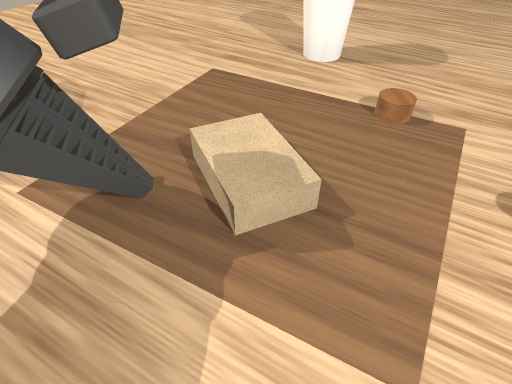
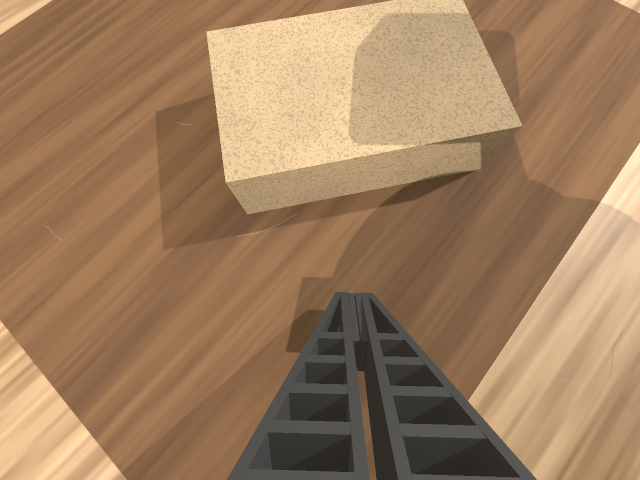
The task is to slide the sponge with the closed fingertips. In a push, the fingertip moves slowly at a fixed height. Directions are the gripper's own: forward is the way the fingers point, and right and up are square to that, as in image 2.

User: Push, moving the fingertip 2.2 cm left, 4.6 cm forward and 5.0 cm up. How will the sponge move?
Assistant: It slides, and turns clockwise by about 25° (seen from above).
